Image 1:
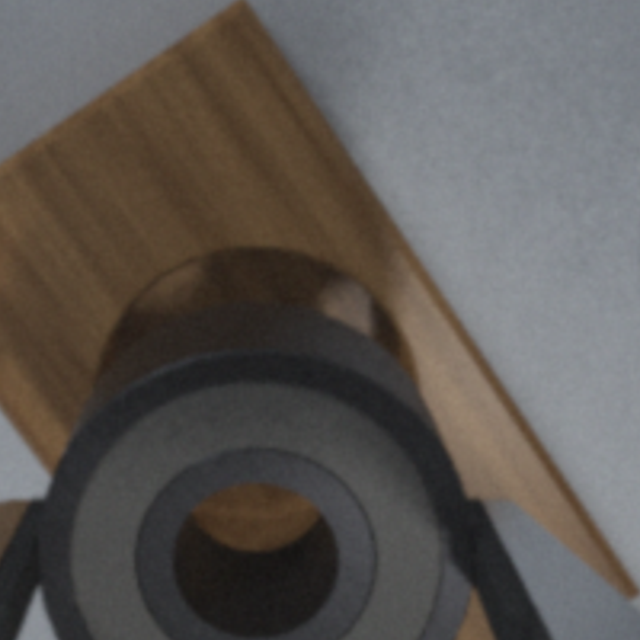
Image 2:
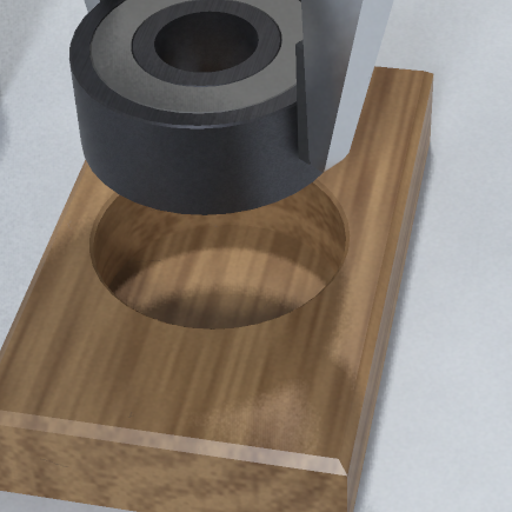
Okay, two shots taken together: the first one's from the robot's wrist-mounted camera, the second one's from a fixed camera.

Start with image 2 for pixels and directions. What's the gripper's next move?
It's lined up and straight, so slide it straight in.
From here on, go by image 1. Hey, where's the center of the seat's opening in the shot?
(256, 406)
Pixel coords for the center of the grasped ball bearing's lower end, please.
(256, 484)
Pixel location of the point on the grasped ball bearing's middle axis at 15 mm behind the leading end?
(256, 556)
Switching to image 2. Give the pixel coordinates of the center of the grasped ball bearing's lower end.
(212, 127)
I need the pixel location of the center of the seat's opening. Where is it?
(219, 235)
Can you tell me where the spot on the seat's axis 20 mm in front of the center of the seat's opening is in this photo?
(213, 139)
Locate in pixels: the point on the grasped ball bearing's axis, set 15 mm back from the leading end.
(206, 46)
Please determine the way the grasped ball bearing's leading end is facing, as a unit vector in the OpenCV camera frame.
[0.05, 0.74, 0.67]
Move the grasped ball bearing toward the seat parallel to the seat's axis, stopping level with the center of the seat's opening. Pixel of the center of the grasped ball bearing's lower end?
(219, 235)
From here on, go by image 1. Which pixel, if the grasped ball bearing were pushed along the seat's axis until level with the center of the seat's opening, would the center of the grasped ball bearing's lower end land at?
(257, 407)
